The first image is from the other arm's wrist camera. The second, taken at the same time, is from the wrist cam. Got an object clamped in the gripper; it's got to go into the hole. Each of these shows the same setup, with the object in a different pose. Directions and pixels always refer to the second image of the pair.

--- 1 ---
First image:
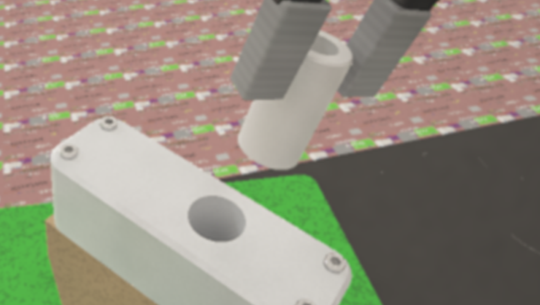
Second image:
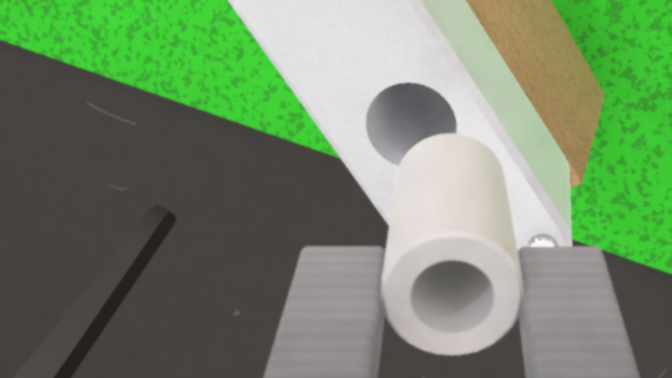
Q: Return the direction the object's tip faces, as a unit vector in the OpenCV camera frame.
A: [-0.01, -0.32, 0.95]

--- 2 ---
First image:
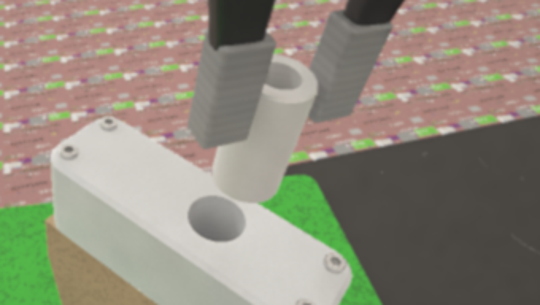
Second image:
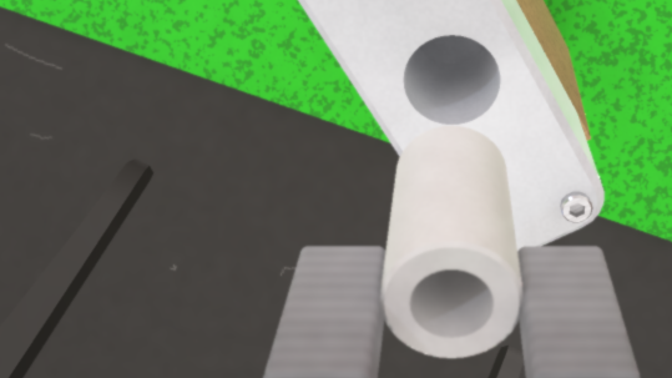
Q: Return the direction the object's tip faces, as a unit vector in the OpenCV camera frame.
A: [0.00, -0.39, 0.92]

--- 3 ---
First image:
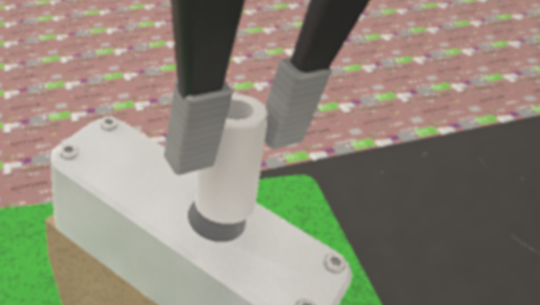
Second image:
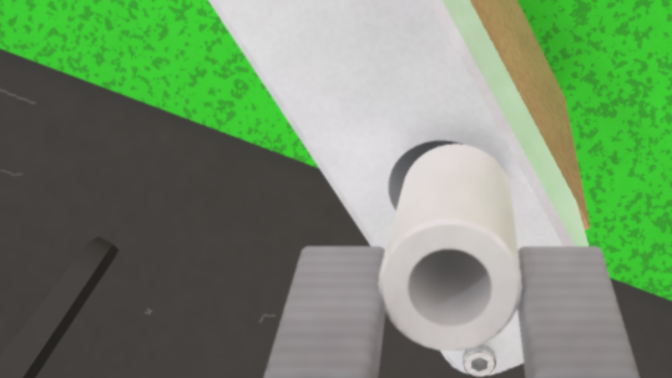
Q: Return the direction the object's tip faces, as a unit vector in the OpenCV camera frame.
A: [0.03, -0.22, 0.98]

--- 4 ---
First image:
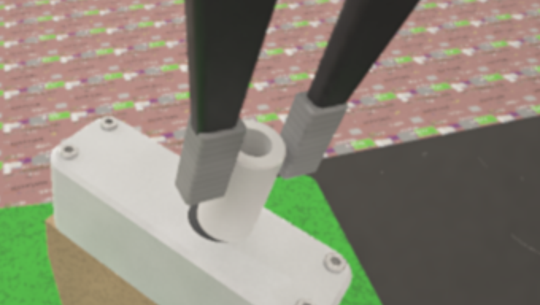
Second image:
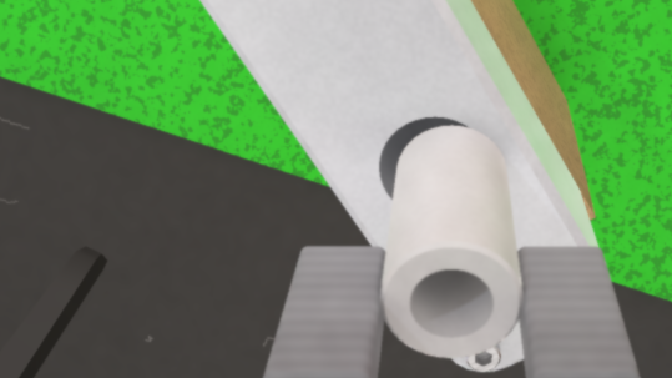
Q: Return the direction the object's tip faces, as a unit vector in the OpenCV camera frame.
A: [0.00, -0.39, 0.92]

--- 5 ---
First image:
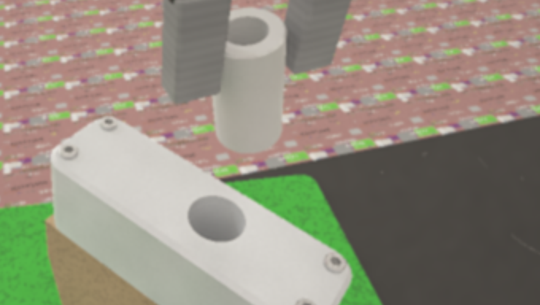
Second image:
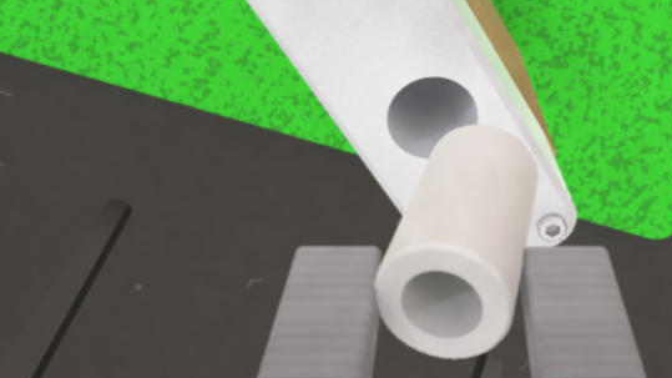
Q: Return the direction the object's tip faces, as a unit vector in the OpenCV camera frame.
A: [0.19, -0.41, 0.89]
